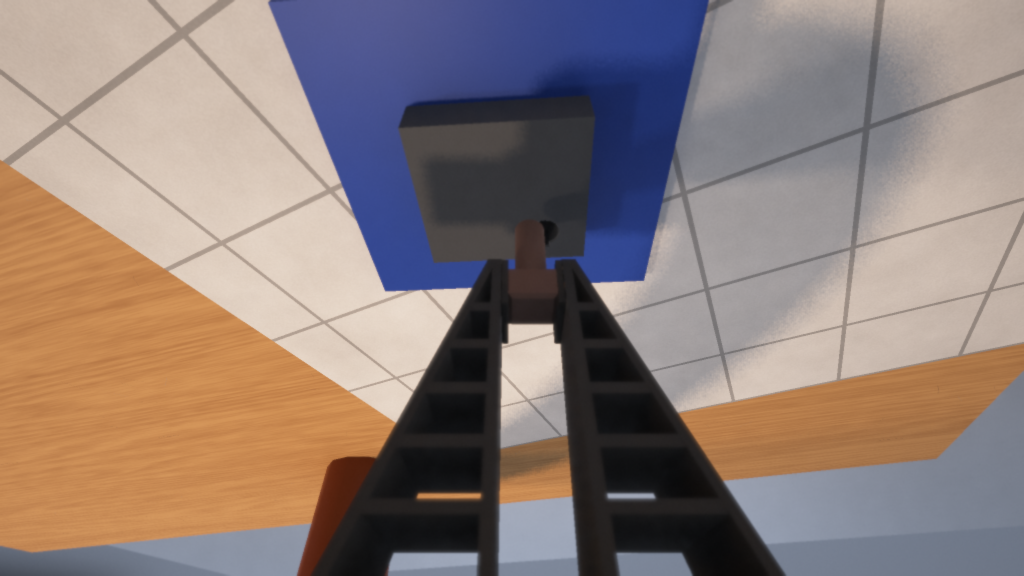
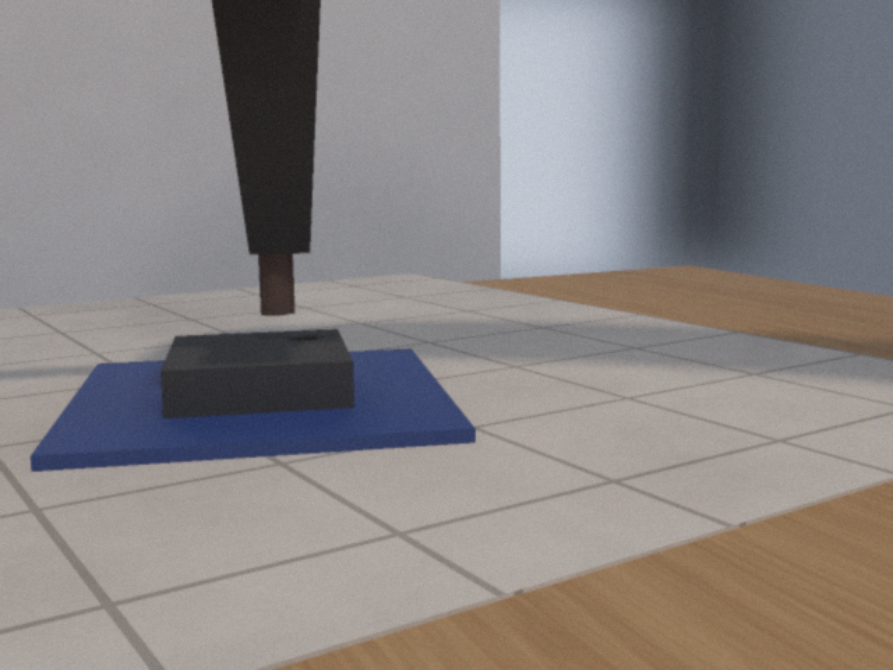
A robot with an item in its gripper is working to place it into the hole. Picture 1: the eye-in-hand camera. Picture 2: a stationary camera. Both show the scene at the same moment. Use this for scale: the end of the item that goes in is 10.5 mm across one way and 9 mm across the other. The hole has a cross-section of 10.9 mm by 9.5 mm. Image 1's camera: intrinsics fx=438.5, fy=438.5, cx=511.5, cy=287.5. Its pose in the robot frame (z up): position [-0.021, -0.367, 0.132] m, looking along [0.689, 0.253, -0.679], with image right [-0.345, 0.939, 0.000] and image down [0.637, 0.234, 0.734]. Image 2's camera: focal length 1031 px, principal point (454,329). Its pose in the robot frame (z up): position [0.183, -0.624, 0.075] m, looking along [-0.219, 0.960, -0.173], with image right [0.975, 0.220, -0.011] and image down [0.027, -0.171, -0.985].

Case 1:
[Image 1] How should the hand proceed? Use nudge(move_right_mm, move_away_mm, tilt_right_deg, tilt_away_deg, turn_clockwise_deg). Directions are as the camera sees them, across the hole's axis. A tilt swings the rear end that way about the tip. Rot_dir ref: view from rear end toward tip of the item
nudge(5.0, 8.4, 0, 0, -3)
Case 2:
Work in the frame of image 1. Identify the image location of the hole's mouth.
(544,232)
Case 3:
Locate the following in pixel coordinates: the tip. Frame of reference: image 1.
(529,230)
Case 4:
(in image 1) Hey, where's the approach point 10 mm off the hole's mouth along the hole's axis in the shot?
(546,252)
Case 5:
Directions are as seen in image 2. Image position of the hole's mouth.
(302,337)
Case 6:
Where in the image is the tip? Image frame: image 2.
(275,313)
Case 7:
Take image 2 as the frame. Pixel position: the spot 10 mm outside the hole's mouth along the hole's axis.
(301,306)
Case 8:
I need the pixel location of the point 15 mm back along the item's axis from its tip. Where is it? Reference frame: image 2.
(273,265)
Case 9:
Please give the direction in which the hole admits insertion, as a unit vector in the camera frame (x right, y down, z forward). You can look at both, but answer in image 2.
[0.01, 0.98, 0.17]
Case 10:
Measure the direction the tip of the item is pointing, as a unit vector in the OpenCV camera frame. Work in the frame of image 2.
[0.01, 0.98, 0.17]
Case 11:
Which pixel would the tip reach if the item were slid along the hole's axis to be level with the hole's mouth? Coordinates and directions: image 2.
(276,342)
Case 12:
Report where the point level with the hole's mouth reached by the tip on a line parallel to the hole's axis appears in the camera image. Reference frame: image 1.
(528,213)
